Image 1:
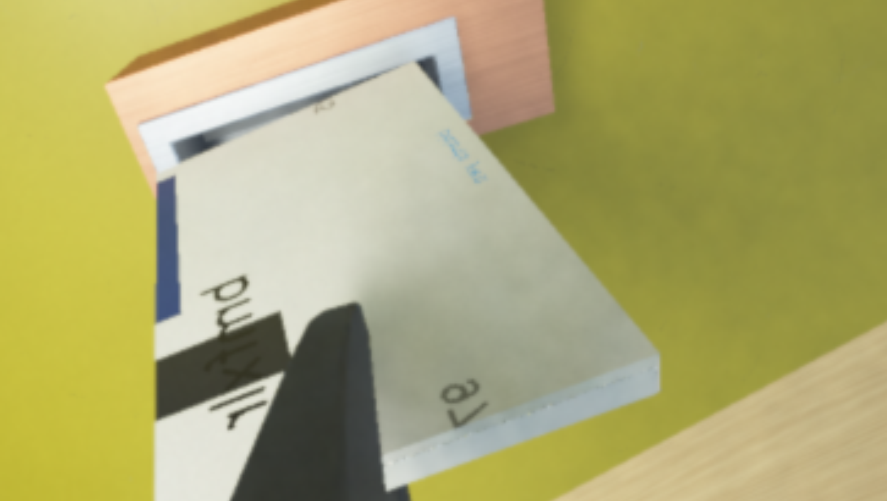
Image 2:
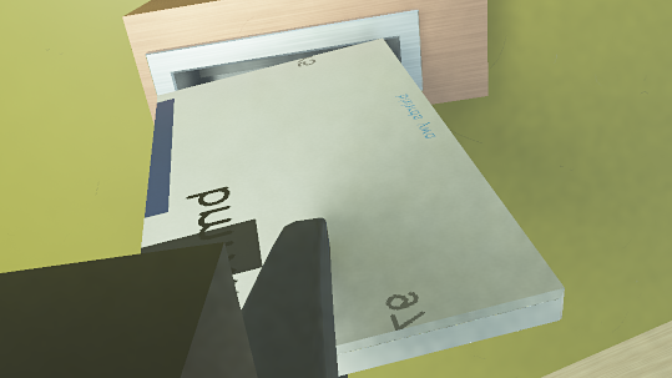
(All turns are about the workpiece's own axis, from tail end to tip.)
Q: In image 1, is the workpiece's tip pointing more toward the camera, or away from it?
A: Away

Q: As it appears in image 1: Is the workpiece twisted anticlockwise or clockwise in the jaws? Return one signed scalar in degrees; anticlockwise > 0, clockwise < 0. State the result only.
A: 4

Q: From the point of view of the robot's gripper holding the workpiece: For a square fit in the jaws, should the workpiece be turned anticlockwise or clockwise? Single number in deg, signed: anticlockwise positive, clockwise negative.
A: -4
